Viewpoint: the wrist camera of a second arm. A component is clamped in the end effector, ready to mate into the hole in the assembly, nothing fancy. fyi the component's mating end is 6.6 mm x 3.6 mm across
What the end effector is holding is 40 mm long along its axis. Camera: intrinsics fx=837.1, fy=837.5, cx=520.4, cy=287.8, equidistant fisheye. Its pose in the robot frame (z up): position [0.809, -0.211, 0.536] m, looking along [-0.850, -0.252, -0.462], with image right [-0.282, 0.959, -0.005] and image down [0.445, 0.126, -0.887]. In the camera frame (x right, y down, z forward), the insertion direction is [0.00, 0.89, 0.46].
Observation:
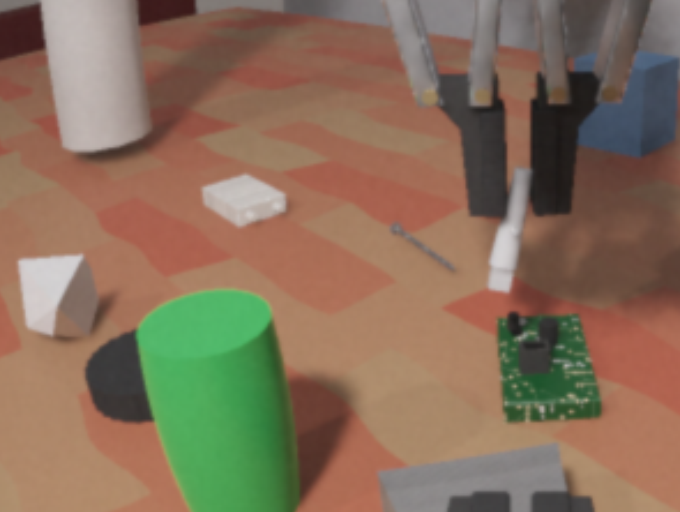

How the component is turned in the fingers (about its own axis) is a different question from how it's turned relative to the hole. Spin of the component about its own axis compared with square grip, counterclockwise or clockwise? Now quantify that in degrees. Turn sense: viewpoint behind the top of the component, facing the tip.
Unclear from this view: somewhere between 39° clockwise and 13° counterclockwise. I'd look again from closer, or from another side.
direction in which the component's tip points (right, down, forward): [-0.22, 0.94, 0.26]
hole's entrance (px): (534, 345)
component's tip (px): (497, 288)

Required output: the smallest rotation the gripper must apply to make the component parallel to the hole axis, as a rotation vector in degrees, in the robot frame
[9, 15, 0]

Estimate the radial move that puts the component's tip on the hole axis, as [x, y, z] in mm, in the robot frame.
[-2.0, 11.7, 0.0]

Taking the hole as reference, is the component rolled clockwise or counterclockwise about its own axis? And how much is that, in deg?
Unclear from this view: somewhere between 38° clockwise and 15° counterclockwise. A closer look or another angle would help.
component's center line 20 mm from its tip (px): (511, 229)
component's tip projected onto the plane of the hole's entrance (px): (499, 343)

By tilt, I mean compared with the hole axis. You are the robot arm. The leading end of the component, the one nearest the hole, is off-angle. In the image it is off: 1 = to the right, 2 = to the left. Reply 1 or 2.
2

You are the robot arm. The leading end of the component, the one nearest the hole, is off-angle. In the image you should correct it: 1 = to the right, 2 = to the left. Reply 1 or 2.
1

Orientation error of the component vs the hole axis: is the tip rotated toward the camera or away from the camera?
toward

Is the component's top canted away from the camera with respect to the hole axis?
yes

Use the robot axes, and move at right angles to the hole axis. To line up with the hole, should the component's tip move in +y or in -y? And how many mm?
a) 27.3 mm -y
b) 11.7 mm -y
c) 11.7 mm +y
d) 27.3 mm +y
c
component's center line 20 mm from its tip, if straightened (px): (496, 231)

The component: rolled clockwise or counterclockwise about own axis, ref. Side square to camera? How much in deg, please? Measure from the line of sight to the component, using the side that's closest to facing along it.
Can't tell exactly from this view: somewhere between 6° counterclockwise and 58° counterclockwise. A closer look or another angle would help.
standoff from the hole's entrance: 20.7 mm
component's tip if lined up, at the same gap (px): (534, 290)
